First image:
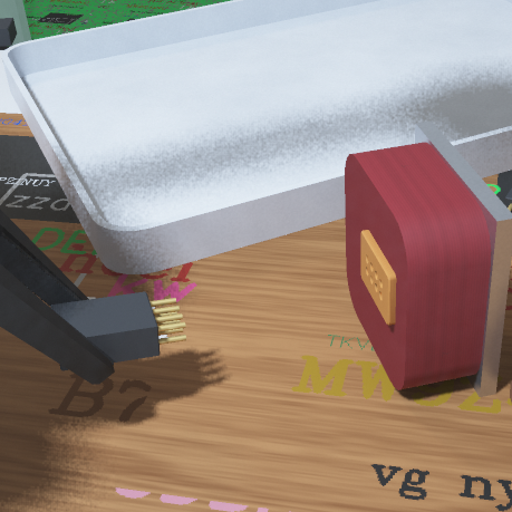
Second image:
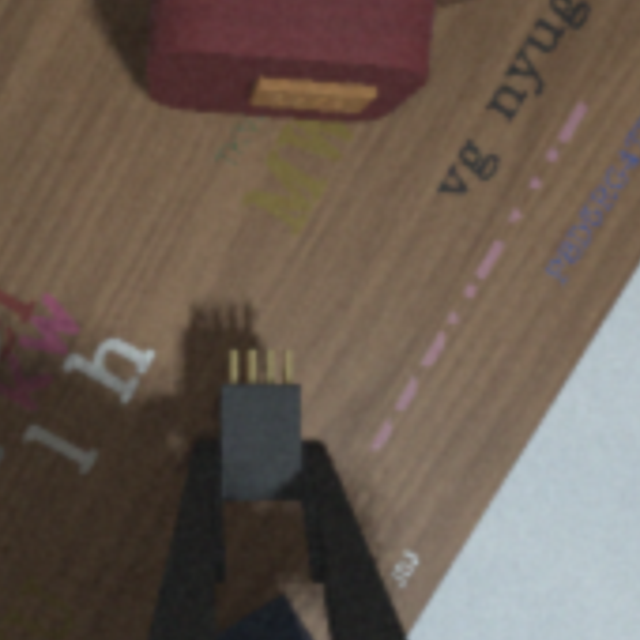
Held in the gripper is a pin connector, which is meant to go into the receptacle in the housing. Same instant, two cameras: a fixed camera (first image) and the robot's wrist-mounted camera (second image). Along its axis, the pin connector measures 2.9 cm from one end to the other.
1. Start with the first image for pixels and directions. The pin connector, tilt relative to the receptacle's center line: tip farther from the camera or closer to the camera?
Farther

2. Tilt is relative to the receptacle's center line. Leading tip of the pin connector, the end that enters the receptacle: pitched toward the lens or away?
Away

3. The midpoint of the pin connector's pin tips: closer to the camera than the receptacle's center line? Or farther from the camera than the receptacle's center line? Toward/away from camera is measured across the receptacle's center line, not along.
Farther

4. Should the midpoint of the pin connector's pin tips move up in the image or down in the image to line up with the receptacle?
Up

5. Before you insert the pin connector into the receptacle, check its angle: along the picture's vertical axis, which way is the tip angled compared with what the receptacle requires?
Down

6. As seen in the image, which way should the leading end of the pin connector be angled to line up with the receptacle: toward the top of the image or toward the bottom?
top
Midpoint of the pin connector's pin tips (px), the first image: (180, 318)
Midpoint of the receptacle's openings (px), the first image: (373, 277)
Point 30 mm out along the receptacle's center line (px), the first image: (247, 300)
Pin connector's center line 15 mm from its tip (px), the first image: (116, 328)
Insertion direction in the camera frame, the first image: [0.97, -0.18, 0.16]
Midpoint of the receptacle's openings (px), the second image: (310, 101)
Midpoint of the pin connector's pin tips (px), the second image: (260, 350)
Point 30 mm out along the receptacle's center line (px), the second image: (297, 270)
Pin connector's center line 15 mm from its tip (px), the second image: (260, 428)
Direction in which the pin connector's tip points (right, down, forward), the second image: [0.00, -1.00, -0.05]
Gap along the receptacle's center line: 4.5 cm
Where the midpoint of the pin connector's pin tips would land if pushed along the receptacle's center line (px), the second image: (279, 105)
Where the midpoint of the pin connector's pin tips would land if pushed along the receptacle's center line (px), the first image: (367, 284)
